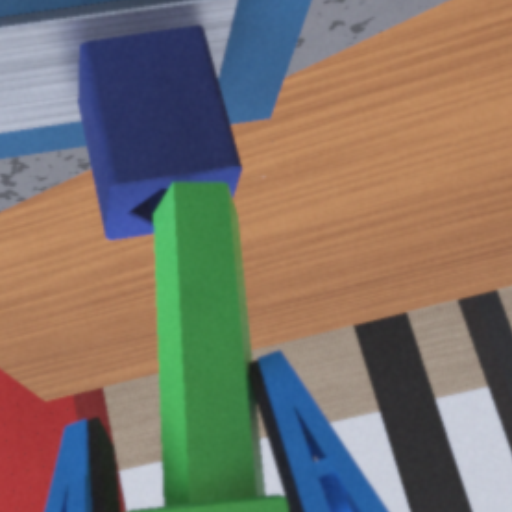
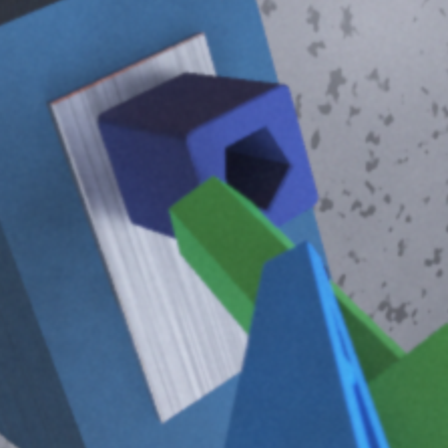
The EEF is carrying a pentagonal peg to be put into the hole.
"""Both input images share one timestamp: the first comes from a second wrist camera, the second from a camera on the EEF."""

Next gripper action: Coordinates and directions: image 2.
Swing the pentagonal peg's tail end 17 degrees toward the top of the picture and 4 degrees to the far side, pivoting on its leading end. Twist it 18 degrees clockwise, as seen from its tail end. Move the pentagonal peg 9.5 mm toward the top of the picture and 13.7 mm to the far side. Then guide it straight in.
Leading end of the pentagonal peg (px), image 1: (197, 206)
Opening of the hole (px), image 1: (171, 206)
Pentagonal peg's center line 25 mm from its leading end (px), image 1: (205, 334)
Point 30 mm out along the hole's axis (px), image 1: (208, 362)
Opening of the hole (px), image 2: (256, 170)
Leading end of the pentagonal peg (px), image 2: (208, 217)
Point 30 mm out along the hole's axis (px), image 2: (377, 198)
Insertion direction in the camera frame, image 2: [-0.57, -0.13, 0.81]
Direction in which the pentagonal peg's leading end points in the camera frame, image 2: [-0.41, -0.40, 0.82]
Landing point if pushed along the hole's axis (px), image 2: (178, 208)
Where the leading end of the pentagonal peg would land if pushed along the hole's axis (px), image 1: (185, 161)
